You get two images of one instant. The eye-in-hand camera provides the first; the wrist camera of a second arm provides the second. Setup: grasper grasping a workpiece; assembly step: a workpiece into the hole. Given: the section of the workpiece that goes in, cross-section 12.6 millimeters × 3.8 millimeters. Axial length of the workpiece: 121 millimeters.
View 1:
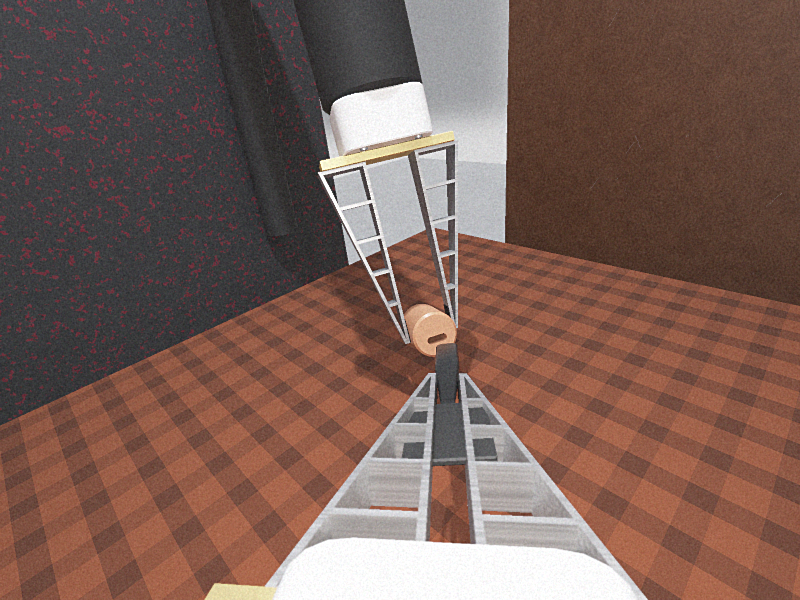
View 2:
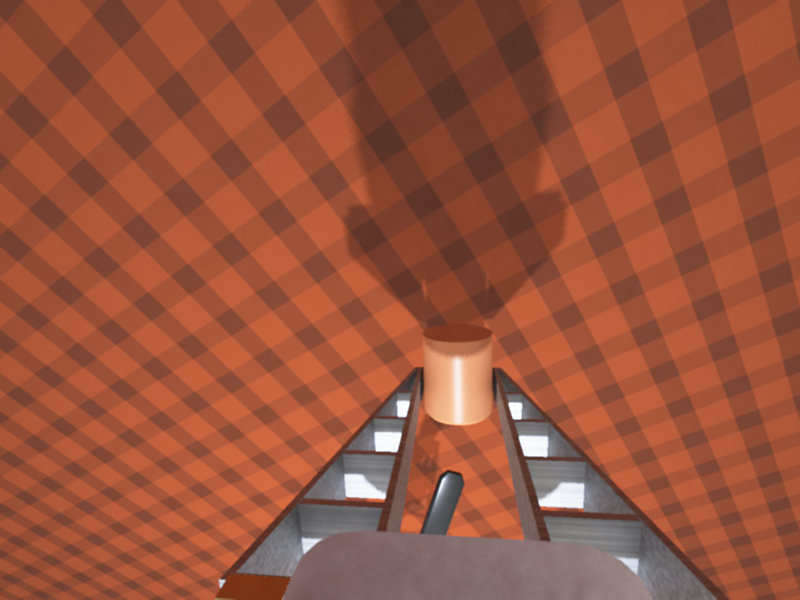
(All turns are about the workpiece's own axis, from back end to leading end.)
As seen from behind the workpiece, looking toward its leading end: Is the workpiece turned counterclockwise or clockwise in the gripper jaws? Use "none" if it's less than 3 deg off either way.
counterclockwise
